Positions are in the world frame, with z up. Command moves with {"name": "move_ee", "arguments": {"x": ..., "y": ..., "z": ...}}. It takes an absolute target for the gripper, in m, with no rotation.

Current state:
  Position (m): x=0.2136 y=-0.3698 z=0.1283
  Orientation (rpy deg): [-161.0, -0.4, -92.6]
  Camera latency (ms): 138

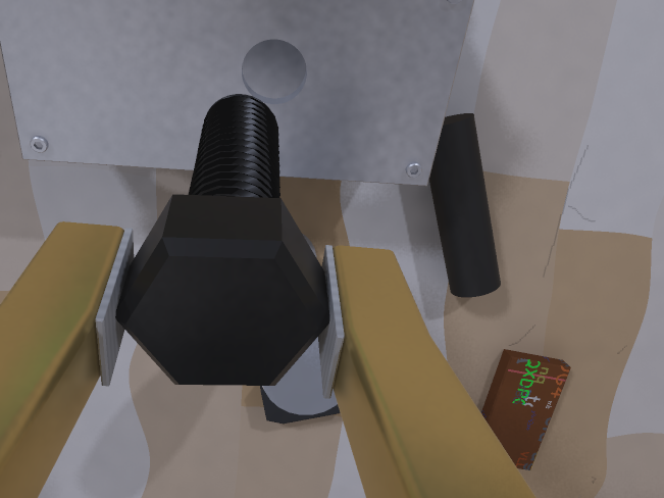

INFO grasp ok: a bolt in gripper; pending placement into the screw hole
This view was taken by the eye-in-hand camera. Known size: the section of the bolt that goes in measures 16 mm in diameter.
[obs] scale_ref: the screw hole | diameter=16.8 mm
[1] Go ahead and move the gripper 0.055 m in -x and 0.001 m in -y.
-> {"name": "move_ee", "arguments": {"x": 0.1586, "y": -0.3708, "z": 0.1283}}
